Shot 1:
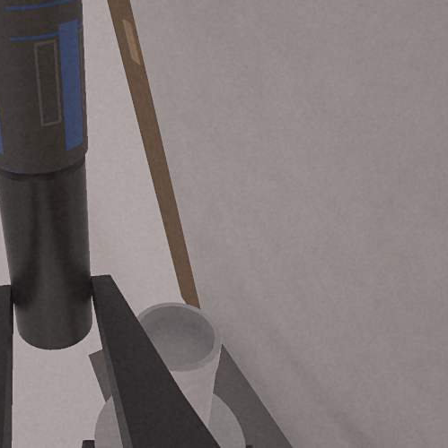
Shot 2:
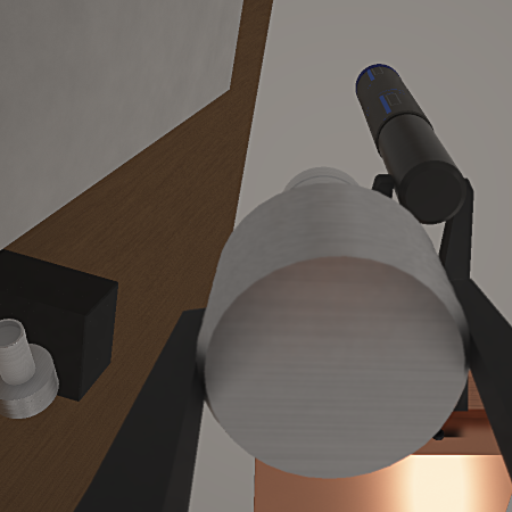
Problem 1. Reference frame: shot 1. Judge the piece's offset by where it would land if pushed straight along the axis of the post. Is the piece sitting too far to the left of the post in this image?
No

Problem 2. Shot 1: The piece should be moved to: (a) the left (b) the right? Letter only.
a

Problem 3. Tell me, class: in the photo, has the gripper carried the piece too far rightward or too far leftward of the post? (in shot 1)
It has carried it too far rightward.

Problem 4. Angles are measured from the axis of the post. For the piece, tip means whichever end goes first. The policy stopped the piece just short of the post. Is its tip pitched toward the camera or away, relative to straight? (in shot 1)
Its tip is pitched toward the camera.
